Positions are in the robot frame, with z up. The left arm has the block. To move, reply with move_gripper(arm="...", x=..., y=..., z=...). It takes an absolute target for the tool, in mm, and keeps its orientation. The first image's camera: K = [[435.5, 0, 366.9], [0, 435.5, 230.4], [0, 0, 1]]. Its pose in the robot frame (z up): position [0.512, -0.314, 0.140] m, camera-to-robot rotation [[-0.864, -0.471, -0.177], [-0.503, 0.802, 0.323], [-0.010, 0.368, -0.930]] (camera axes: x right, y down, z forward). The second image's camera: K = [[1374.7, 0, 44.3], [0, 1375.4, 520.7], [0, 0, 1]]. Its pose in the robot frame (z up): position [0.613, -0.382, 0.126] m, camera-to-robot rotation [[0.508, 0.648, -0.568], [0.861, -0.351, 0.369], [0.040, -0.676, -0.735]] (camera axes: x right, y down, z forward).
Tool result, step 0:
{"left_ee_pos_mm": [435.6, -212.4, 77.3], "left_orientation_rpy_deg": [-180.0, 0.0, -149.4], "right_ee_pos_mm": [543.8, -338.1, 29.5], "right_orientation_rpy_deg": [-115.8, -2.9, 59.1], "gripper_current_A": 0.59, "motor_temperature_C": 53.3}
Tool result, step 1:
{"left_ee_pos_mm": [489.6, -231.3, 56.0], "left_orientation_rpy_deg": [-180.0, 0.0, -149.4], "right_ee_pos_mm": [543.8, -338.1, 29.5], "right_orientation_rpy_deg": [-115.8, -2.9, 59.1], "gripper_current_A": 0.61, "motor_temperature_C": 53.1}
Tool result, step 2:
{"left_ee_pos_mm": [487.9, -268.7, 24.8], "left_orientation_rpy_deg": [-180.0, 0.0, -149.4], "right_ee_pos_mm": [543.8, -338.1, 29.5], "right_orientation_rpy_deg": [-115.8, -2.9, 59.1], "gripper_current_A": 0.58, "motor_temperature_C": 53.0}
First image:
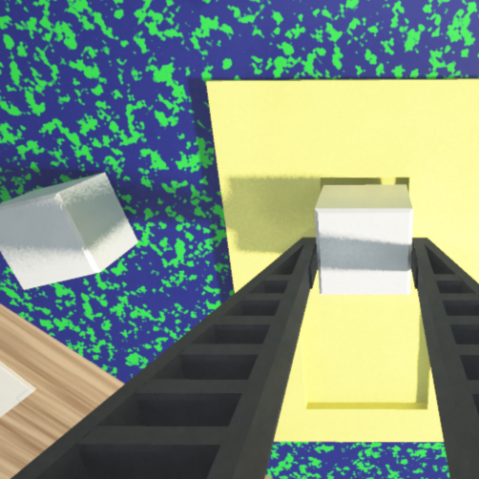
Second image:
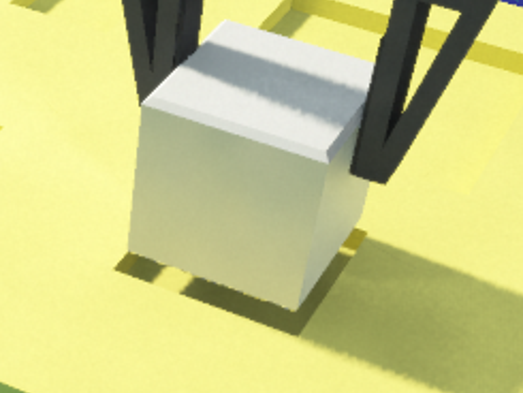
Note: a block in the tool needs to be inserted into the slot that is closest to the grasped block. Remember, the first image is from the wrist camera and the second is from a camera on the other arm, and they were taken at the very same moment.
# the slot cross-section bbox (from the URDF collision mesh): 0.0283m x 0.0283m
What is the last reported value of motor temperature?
53.0 C
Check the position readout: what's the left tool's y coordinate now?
-268.7
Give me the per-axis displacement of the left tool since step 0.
[52.3, -56.3, -52.5]
